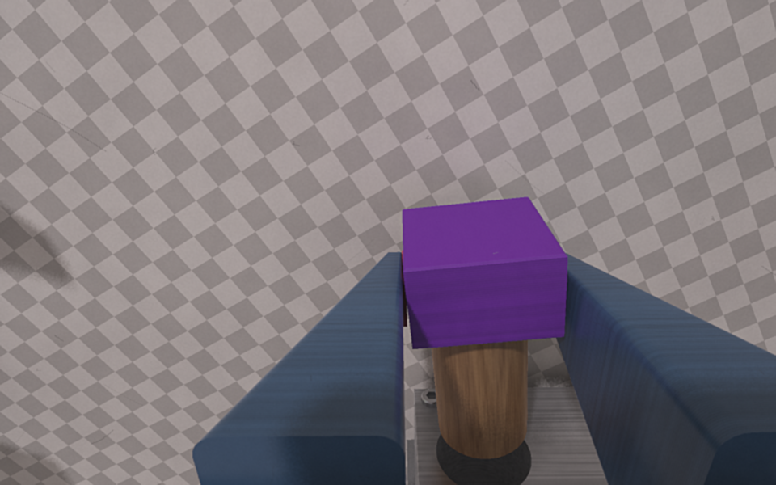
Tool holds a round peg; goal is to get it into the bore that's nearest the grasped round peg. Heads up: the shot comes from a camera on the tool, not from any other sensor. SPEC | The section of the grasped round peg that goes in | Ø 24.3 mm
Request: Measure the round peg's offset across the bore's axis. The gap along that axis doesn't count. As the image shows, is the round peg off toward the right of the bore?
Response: No

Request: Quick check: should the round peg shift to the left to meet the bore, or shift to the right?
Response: It should shift to the right.

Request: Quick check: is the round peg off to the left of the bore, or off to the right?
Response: It's off to the left.

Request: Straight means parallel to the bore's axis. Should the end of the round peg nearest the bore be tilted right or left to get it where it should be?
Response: left

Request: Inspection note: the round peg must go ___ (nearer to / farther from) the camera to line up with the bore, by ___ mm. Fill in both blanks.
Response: Nearer to, 4.1 mm
